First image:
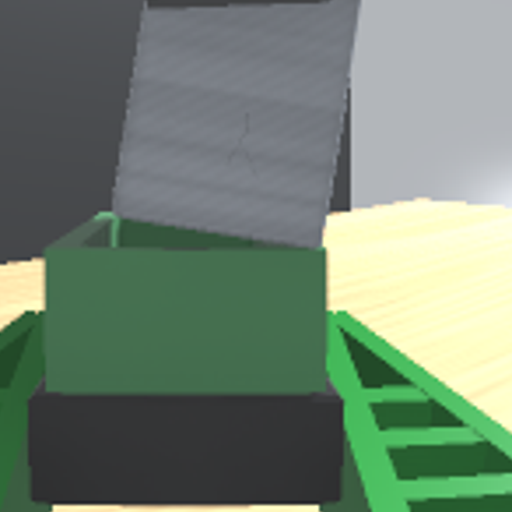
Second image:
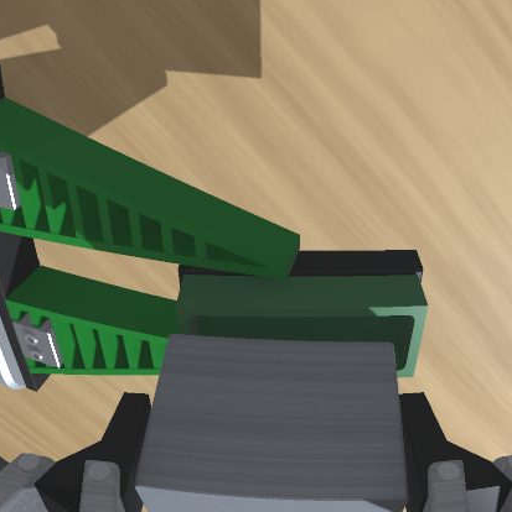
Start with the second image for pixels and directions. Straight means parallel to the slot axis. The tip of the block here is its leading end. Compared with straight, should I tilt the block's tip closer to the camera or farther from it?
Farther from the camera.
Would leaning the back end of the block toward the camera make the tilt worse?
No
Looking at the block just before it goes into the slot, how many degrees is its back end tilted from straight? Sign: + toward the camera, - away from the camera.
-9.1°
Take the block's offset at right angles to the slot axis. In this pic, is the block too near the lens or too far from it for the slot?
Too far
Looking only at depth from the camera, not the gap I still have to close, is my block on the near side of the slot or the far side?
It's on the far side.
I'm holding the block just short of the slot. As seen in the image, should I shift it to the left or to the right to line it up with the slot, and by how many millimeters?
To the right, 5.5 mm
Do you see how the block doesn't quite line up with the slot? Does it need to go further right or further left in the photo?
It needs to go further right.
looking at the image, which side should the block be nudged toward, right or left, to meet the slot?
right
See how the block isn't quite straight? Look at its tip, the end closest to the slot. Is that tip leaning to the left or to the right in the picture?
Right
